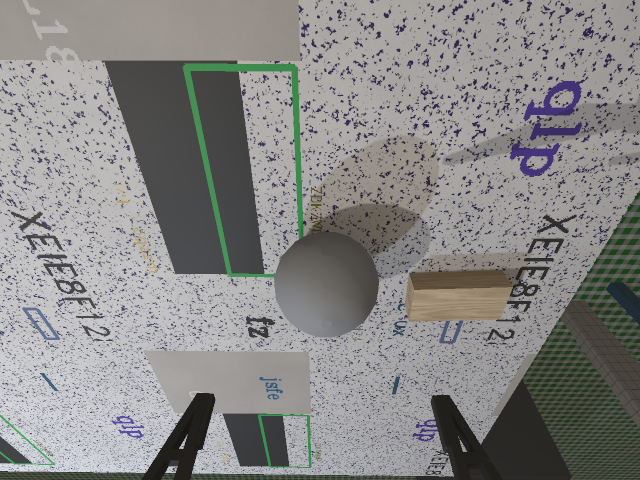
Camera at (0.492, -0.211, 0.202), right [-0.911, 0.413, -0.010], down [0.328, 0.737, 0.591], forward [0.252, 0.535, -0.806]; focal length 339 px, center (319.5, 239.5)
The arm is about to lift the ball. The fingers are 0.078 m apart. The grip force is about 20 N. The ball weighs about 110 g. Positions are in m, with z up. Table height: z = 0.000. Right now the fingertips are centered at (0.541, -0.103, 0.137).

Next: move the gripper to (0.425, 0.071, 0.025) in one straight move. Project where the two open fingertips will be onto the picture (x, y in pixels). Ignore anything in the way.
(491, 338) and (587, 339)

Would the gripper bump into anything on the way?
No.

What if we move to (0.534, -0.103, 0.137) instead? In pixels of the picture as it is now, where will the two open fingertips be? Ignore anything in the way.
(231, 391) and (450, 393)

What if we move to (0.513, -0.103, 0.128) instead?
(284, 356) and (500, 357)
